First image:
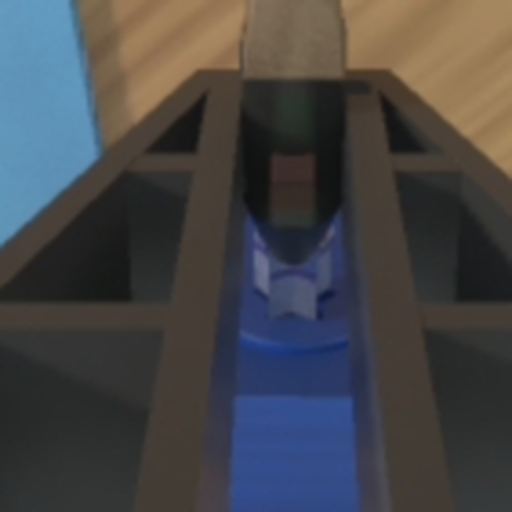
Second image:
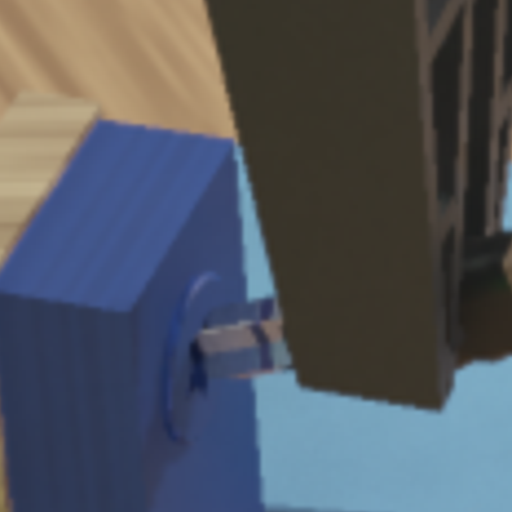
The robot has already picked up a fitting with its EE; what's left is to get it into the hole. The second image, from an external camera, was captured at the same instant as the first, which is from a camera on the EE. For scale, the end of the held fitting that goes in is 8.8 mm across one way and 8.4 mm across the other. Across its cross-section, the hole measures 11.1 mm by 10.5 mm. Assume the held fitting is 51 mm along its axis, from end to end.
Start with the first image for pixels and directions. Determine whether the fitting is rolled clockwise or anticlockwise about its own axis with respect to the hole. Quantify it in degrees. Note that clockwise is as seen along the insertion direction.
0°
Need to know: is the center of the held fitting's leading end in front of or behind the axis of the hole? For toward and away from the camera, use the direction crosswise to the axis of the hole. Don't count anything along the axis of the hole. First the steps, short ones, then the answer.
The first image: tip at (292, 295), hole at (295, 299)
The second image: tip at (214, 348), hole at (201, 359)
Let g be the gap along the axis, d the offset away from the first image's camera, and s the offset to the right in the first image
s ≈ -0.4 mm
In the first image it looks 0.4 mm out along the axis: 0.85 g + 0.53 d = 0.4
In the second image it looks -1.5 mm across the axis (down is positive): 0.79 d + 0.61 s = -1.5
Solving: g = 1.5 mm, d = -1.6 mm
Final answer: In front
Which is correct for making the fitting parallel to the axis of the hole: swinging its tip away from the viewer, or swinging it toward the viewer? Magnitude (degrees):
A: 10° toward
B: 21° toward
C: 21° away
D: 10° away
B
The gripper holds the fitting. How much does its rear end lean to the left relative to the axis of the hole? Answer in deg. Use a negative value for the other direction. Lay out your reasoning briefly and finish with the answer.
Tip at (292, 295)
30 mm back along its center line: (293, 116)
If it were straight, that would be at (299, 60)
The difference has a component of 4.5 px to the left
At about 9.44 px/mm, that's 4.5 / 9.44 = 0.5 mm
Its rear end leans asin(0.5 / 30) = 1° that way, so its tip points to the right
Final answer: 1
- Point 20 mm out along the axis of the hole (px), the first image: (300, 149)
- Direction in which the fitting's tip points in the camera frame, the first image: [0.00, 0.68, 0.73]
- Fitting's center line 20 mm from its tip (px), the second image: (366, 320)
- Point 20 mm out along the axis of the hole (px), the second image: (366, 386)
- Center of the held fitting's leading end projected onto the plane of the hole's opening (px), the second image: (202, 346)
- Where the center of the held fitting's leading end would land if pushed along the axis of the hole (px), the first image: (292, 306)
